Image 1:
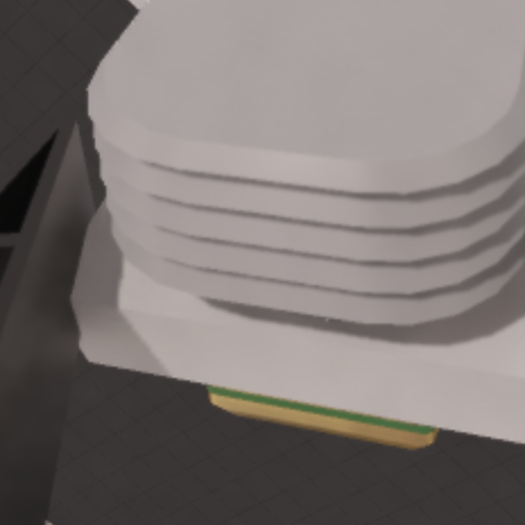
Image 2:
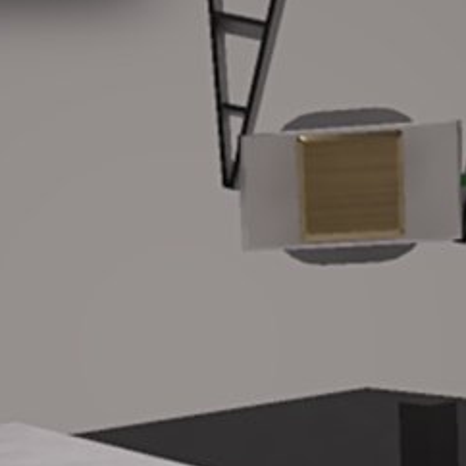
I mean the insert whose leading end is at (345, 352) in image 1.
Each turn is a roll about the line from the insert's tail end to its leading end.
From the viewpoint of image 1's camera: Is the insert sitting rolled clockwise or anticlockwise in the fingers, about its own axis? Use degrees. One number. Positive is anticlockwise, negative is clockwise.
-16.4
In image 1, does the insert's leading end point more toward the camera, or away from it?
Away
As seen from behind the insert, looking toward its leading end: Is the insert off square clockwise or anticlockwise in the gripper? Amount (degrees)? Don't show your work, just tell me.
16.4° clockwise
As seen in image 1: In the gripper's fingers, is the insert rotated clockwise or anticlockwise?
Clockwise
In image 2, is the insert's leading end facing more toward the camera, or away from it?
Toward
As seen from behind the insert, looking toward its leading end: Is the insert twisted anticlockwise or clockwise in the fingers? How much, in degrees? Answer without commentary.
16.4° clockwise
